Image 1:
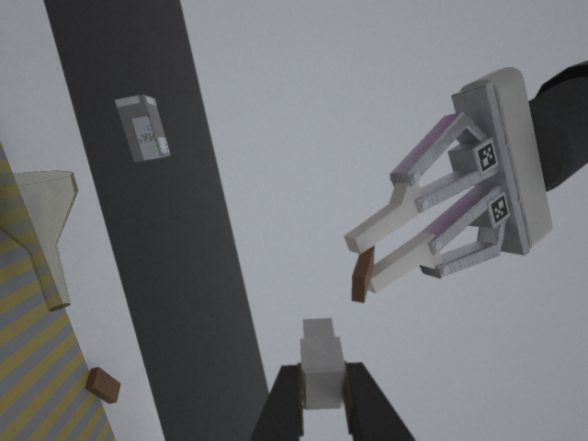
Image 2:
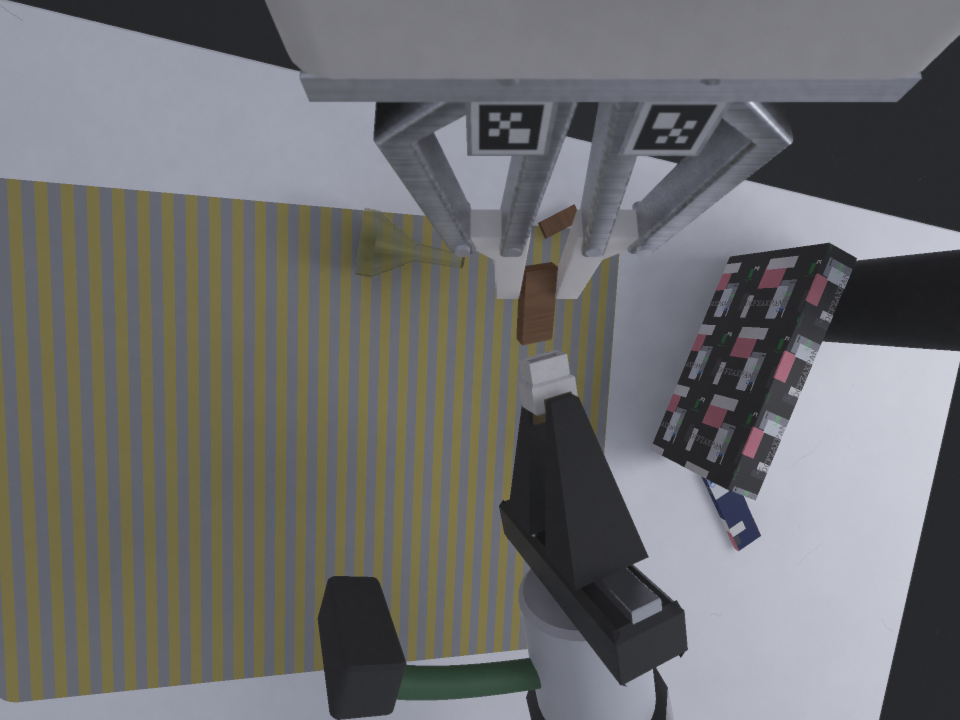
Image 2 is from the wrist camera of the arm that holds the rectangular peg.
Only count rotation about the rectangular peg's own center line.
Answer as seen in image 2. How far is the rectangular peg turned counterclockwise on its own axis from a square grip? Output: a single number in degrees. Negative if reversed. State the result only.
20.9

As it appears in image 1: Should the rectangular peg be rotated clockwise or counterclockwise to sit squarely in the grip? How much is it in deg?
counterclockwise, 20.9°
